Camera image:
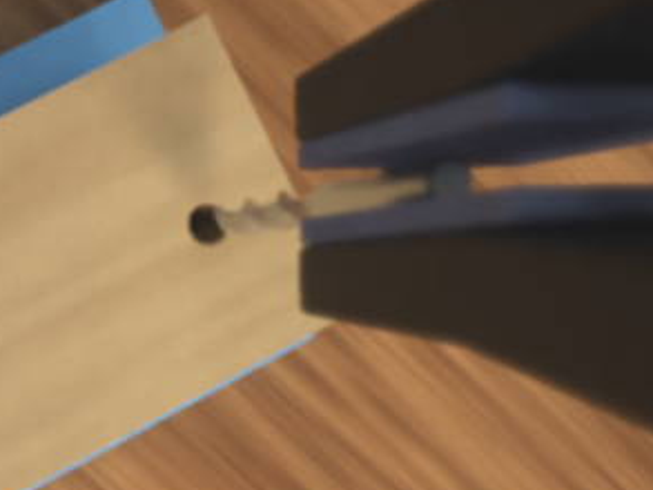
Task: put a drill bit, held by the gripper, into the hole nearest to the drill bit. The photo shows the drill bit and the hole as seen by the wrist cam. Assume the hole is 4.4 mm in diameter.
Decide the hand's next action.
It's lined up and straight, so guide it straight in.
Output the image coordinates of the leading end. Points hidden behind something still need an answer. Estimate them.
[225, 219]
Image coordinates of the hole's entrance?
[208, 222]
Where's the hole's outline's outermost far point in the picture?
[227, 219]
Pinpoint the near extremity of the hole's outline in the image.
[189, 226]
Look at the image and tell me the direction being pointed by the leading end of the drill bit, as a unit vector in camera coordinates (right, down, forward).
[-0.19, -0.01, 0.98]
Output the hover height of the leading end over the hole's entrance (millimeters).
6 mm
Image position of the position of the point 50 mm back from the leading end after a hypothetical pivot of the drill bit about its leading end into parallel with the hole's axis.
[429, 184]
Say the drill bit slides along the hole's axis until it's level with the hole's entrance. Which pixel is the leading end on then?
[208, 222]
